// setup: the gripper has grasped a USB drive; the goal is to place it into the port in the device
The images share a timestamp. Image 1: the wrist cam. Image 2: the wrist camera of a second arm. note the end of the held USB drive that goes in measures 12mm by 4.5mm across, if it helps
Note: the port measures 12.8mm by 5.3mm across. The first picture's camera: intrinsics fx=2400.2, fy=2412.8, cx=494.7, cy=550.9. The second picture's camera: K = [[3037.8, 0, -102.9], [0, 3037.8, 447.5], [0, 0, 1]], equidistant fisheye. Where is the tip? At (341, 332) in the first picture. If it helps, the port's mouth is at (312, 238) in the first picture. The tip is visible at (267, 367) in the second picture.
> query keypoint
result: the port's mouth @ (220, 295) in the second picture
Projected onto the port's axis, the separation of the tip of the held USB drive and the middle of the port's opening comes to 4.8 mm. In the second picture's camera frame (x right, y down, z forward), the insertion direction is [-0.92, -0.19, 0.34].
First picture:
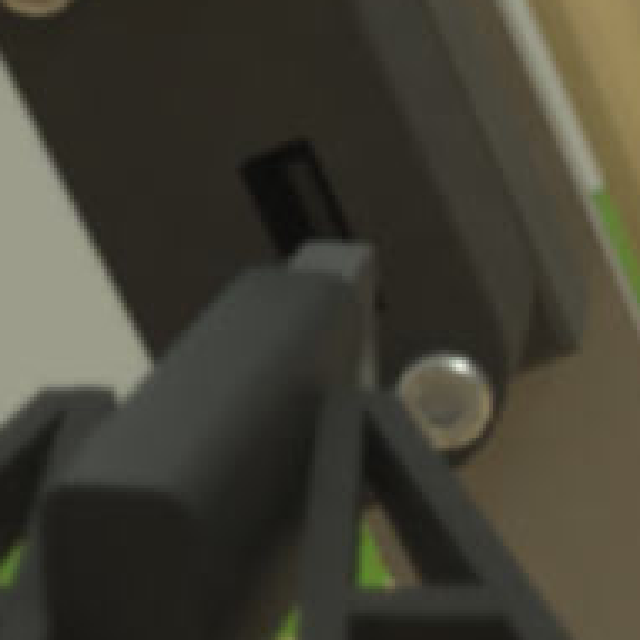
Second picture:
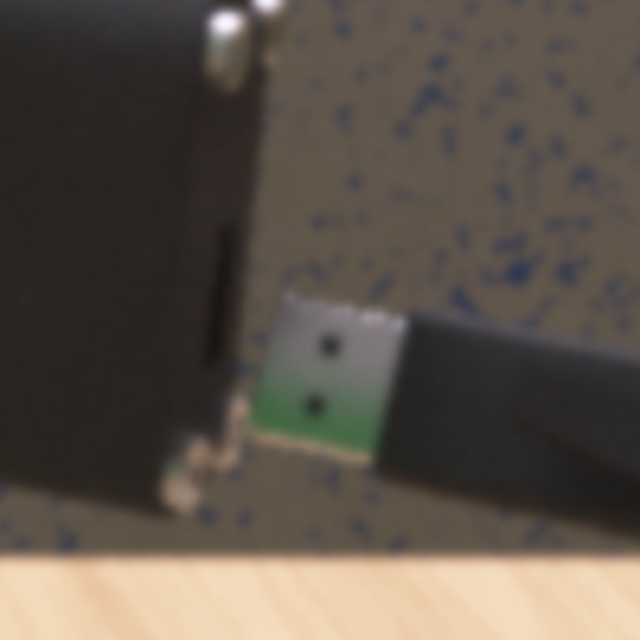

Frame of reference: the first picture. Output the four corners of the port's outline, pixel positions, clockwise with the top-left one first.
(235, 164), (306, 133), (388, 310), (317, 339)

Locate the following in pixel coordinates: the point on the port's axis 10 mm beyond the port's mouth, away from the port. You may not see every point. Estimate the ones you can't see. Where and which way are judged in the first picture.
(286, 274)

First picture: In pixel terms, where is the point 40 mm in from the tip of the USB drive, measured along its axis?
(169, 566)

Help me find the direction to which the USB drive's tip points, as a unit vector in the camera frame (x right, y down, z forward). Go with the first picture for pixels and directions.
[0.15, -0.37, 0.92]

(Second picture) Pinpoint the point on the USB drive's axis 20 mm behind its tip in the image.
(487, 414)

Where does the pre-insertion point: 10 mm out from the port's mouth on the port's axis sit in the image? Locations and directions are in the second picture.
(331, 315)

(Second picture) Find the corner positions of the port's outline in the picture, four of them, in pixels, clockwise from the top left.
(218, 231), (235, 217), (221, 358), (204, 373)

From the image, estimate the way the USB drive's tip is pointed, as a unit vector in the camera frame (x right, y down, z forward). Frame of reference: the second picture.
[-0.89, -0.21, 0.40]

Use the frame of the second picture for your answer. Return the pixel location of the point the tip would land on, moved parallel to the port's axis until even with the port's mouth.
(214, 357)

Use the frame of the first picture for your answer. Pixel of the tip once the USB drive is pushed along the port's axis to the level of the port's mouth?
(352, 314)

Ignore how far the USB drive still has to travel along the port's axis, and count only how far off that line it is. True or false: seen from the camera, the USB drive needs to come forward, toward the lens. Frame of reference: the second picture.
True

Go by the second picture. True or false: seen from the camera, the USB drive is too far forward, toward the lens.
False

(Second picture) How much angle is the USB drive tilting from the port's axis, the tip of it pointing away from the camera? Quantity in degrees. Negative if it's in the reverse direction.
4

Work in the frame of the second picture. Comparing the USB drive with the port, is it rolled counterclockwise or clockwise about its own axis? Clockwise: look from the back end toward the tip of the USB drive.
Clockwise

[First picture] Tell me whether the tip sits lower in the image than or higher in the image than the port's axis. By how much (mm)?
Lower, 5 mm
